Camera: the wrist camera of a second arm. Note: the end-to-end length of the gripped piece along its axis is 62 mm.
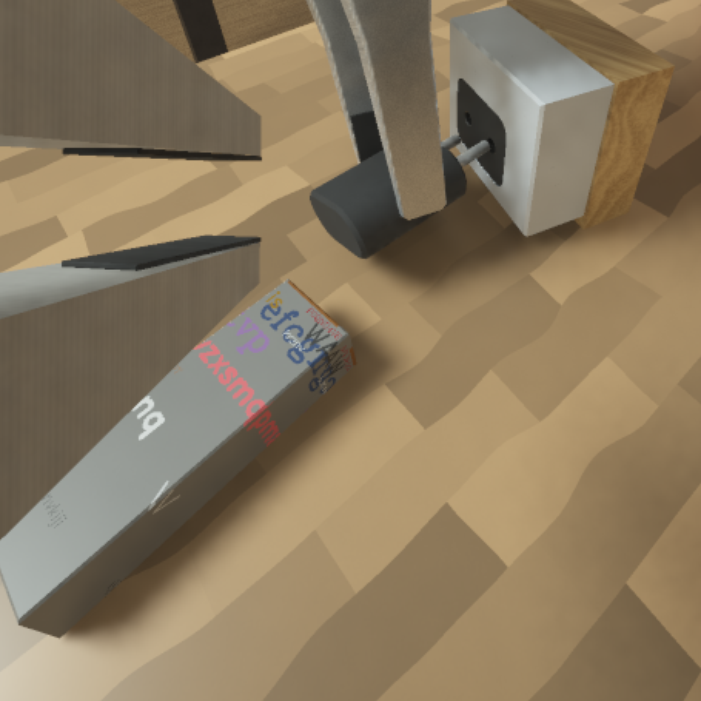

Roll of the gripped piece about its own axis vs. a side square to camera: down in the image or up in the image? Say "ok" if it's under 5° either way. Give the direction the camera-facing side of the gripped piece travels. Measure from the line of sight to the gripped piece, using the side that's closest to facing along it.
down
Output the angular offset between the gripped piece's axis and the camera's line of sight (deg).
61
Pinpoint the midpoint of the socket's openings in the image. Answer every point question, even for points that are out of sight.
(479, 131)
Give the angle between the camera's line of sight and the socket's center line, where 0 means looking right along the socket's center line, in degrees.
67
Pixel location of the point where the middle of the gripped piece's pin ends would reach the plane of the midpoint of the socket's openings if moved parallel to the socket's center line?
(477, 139)
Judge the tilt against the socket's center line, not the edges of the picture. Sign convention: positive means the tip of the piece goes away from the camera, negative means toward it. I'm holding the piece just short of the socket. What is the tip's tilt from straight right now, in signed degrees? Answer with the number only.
8
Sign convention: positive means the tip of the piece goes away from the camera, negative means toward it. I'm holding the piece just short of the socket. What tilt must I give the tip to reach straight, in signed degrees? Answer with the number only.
-8
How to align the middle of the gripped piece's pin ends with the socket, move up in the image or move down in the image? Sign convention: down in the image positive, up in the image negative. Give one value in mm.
-2.8
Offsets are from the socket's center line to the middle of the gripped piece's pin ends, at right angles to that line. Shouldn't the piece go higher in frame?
Yes
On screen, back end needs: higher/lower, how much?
Higher, 13°
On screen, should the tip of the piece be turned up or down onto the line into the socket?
down
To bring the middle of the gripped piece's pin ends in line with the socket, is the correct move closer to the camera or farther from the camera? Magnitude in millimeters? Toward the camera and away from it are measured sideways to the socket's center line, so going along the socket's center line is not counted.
3.7 mm closer
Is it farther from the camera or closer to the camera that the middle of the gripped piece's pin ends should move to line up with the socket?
closer
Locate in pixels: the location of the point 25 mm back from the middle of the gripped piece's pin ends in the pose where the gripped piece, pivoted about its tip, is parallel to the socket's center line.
(412, 159)
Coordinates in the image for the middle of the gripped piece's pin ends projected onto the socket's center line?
(473, 133)
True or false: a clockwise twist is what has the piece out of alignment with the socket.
False
